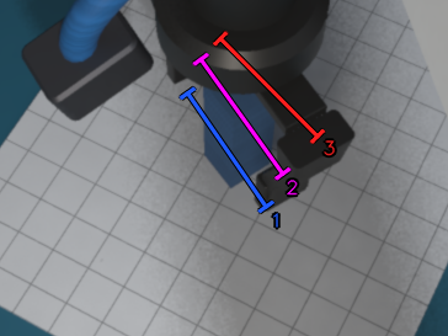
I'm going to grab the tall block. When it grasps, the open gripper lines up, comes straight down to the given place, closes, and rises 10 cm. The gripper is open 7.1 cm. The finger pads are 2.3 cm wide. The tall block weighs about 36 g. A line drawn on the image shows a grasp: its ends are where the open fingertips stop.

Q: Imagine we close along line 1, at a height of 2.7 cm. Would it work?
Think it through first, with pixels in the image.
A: Open fingertips: (187, 93) and (266, 206)
Way in: clear.
The fingers overlap it by 4.4 cm from their tips.
Width at the pads: 2.3 cm
Once gripped, the pads press on it head-on.
Weight: about 36 g
Center of mass: (238, 125), 0.8 cm horizontally from the middle of where it's gripped
The pads can hold that.
Answer: Yes.
